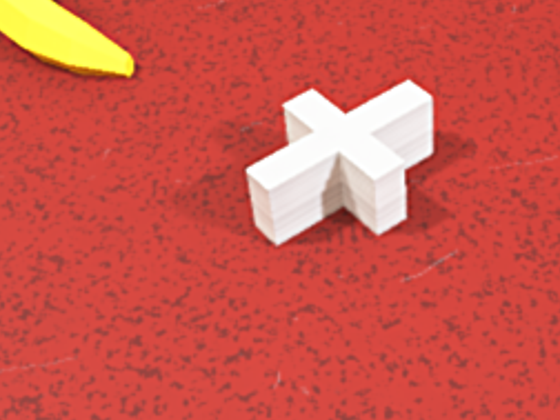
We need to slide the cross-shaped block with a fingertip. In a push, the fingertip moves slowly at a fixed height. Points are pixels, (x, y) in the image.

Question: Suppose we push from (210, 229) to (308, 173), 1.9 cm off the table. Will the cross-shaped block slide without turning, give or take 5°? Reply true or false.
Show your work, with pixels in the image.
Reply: In the image, it goes mostly right.
The center of mass is at (344, 160). Projected to the push's height, it's at (343, 154).
The push's line passes through the center of mass.
Pushing right, through the center of mass, slides it with almost no turn.
Answer: true
